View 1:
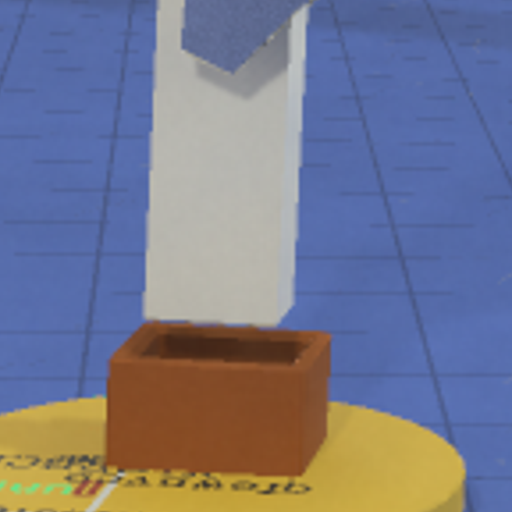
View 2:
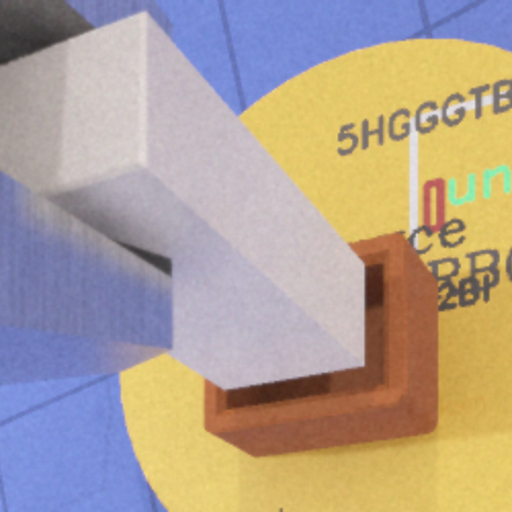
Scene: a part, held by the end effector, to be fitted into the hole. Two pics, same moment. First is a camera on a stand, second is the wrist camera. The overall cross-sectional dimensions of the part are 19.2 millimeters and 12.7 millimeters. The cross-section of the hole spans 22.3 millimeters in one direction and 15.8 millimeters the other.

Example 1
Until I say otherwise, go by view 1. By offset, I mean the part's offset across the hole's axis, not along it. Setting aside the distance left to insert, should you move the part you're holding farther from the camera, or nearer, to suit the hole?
Nearer

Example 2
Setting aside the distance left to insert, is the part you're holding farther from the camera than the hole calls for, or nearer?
Farther

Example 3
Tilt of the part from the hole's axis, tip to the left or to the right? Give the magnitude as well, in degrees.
0 deg

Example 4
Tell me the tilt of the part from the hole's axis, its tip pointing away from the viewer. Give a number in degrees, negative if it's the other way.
0
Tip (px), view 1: (219, 314)
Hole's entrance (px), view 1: (222, 345)
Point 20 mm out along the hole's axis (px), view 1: (228, 212)
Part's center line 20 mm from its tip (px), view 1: (225, 181)
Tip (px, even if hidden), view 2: (293, 330)
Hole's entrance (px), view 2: (299, 336)
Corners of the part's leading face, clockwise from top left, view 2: (228, 298), (362, 269), (362, 363), (228, 387)
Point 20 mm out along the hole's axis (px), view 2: (238, 284)
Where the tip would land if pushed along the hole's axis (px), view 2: (305, 340)
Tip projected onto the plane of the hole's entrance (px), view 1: (217, 343)
